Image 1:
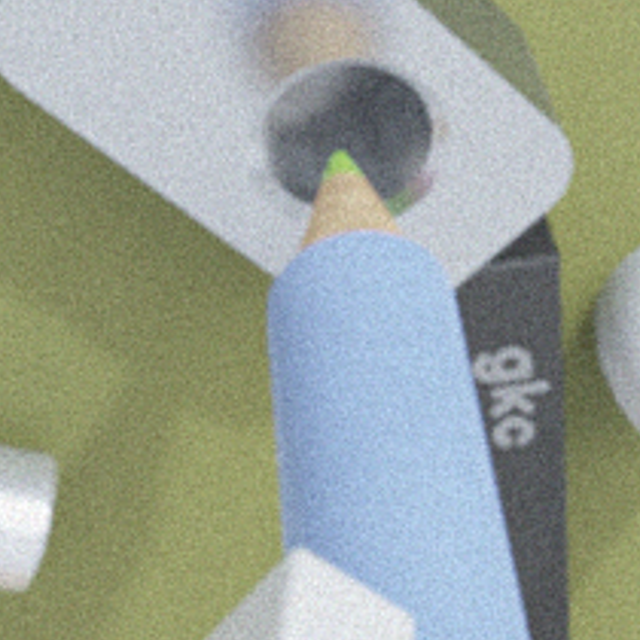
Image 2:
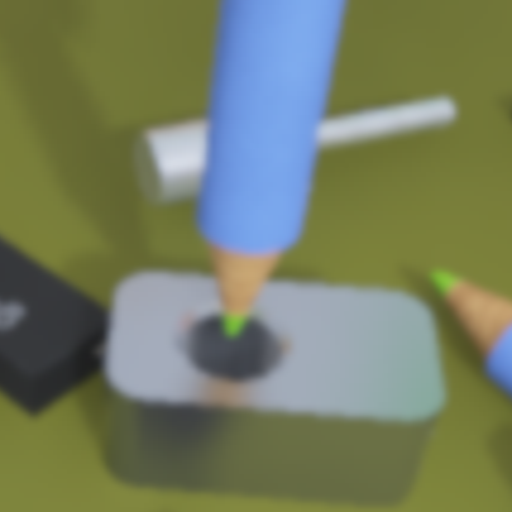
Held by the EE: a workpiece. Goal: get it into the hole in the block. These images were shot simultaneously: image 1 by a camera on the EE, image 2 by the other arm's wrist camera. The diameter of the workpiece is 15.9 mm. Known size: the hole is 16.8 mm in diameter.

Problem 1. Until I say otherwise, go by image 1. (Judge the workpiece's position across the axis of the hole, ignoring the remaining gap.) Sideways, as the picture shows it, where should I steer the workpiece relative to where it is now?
Further right
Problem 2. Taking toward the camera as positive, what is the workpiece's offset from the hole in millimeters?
-1 mm
